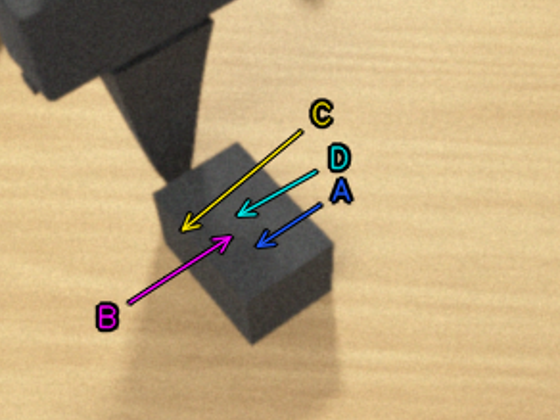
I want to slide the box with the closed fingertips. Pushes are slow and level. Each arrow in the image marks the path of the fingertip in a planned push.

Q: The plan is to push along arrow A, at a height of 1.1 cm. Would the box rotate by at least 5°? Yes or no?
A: No
